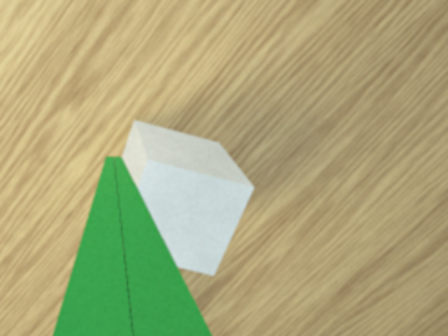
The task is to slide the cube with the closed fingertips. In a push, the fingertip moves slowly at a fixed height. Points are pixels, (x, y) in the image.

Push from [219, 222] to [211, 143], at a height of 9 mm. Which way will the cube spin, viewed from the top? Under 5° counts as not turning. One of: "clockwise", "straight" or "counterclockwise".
counterclockwise
